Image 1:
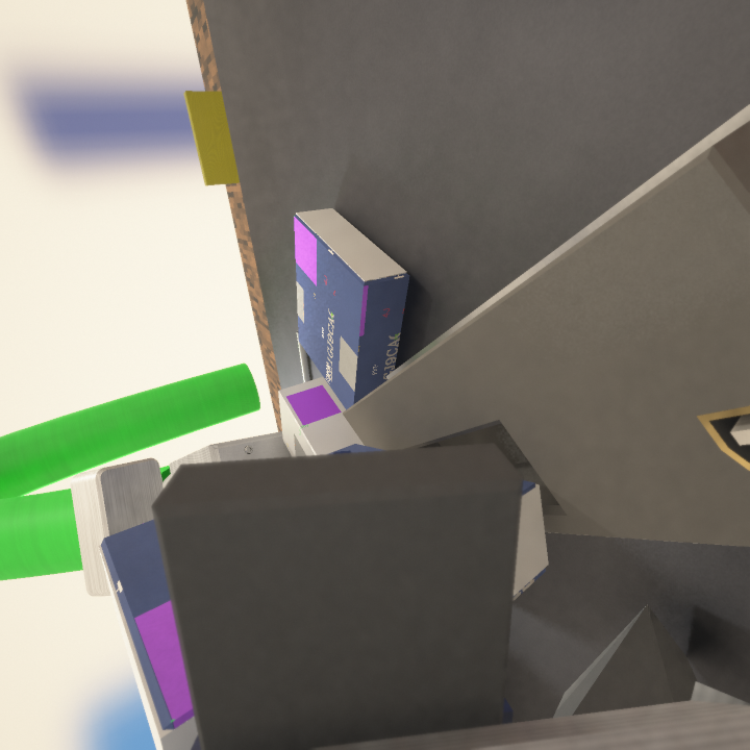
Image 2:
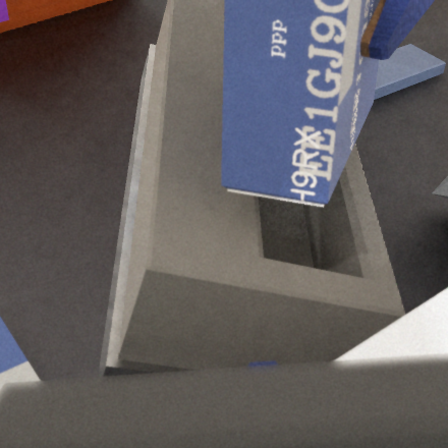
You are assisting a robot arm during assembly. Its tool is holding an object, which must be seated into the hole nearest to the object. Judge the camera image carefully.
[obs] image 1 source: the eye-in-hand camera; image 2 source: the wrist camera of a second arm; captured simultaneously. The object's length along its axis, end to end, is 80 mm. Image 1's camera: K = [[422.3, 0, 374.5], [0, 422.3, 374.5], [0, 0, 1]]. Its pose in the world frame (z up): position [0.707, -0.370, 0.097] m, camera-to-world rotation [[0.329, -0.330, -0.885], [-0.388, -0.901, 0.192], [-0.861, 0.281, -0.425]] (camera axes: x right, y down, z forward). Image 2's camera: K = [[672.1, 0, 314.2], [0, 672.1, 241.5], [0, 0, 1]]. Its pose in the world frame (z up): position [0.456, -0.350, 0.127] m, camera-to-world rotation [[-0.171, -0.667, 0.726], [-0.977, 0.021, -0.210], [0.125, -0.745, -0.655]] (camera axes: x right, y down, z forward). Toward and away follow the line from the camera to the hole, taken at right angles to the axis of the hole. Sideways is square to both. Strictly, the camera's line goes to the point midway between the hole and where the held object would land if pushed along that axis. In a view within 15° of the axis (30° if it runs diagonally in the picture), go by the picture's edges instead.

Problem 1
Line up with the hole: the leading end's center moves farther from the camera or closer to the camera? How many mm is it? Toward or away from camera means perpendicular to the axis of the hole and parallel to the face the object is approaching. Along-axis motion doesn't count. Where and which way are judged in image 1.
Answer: 0 mm
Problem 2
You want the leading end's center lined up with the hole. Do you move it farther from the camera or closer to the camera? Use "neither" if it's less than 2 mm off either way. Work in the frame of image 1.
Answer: neither
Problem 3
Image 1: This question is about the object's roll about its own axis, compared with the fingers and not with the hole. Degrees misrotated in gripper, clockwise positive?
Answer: -12°
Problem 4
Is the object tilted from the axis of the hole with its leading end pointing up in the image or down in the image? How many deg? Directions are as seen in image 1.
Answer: 11° down
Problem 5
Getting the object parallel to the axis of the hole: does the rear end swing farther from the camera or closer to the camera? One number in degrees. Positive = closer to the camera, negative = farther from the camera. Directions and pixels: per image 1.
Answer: -16
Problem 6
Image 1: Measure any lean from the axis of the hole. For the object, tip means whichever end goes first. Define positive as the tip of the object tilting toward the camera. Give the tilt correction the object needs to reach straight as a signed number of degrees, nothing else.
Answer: 16
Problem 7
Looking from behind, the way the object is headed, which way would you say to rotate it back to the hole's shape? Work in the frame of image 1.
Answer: Counterclockwise.
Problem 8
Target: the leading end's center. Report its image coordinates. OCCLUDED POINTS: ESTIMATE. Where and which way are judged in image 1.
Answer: [433, 492]
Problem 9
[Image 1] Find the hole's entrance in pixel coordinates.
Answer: [449, 478]
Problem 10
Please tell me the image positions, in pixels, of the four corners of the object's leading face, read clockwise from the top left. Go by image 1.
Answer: [359, 445], [537, 484], [546, 563], [368, 497]
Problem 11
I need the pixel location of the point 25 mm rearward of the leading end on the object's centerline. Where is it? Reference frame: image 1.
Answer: [367, 527]
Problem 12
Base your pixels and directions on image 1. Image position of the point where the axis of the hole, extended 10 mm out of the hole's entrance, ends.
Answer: [426, 498]
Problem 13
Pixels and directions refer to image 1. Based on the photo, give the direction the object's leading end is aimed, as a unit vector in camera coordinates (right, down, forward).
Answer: [0.77, -0.20, 0.60]
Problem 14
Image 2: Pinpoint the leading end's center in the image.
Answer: [310, 142]
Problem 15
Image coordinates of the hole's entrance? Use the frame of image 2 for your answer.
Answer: [300, 164]
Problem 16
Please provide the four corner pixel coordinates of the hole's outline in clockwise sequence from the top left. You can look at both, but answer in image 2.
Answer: [249, 81], [324, 103], [366, 273], [266, 253]
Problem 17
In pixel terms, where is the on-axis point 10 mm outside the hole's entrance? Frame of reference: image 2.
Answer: [315, 132]
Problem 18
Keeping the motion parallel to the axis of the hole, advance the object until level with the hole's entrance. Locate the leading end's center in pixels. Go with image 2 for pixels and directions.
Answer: [300, 164]
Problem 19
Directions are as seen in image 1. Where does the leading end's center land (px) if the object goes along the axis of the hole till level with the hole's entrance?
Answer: [449, 477]
